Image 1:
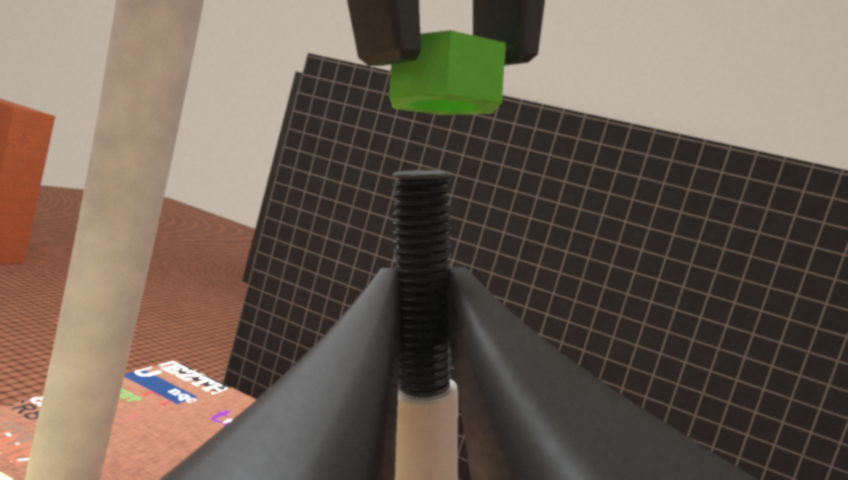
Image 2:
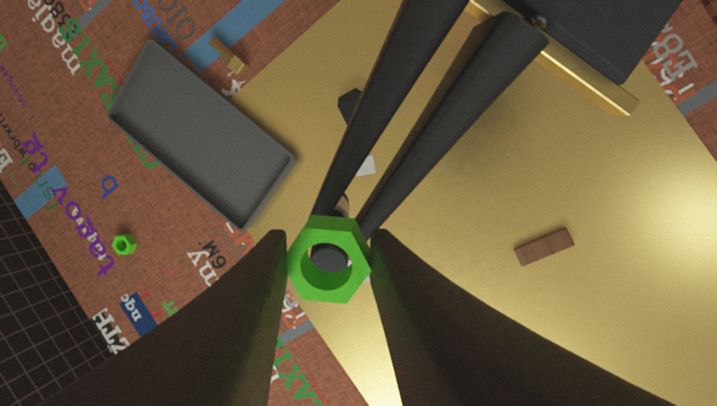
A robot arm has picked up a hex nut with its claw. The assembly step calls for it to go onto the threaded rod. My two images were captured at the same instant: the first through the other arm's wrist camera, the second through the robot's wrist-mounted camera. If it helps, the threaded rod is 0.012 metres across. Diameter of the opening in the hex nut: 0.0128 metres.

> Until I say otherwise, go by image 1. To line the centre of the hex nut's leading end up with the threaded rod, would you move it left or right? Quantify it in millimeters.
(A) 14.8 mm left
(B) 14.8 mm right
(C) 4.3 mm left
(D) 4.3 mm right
C
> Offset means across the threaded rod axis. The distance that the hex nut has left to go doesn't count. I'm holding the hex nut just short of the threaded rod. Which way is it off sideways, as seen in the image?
Right.
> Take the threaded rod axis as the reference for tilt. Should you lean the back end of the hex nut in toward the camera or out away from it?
toward
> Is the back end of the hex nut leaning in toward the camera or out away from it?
away
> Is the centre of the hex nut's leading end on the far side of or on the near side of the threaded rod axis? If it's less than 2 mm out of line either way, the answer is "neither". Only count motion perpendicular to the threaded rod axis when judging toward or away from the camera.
Near side
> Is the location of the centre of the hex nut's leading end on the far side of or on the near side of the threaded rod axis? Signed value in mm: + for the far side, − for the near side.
-8.4
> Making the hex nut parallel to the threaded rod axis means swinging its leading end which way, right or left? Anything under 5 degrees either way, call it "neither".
neither
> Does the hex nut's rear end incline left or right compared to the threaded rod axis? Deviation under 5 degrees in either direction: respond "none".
none
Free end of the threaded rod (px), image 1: (421, 172)
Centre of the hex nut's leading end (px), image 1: (444, 106)
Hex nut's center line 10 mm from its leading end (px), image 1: (447, 49)
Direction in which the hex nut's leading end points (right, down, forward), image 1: [-0.05, 1.00, 0.08]
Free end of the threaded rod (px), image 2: (328, 266)
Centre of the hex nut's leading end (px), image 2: (331, 250)
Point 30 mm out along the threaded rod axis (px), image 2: (325, 314)
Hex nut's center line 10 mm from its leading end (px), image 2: (326, 266)
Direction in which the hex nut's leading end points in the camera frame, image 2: [0.07, -0.30, 0.95]
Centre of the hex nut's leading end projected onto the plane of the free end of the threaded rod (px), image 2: (332, 236)
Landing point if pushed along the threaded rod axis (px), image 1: (444, 175)
